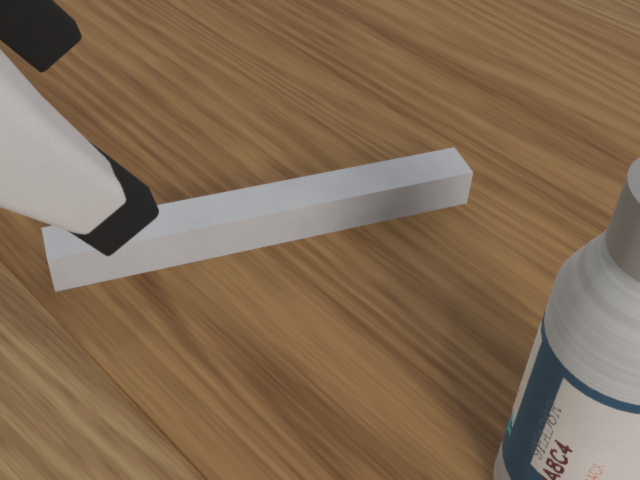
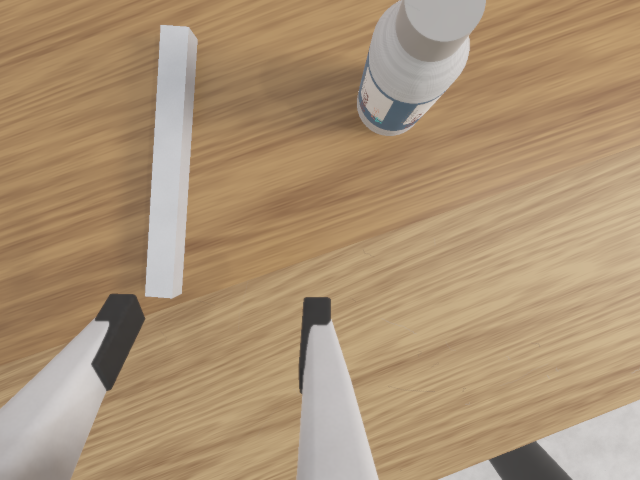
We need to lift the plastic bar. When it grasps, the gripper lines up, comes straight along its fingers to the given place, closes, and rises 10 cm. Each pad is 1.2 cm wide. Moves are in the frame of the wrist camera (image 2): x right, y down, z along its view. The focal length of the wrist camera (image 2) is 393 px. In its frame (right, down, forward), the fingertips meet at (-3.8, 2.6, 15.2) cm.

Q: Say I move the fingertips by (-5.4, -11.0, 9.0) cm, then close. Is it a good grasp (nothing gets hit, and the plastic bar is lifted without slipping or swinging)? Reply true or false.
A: true
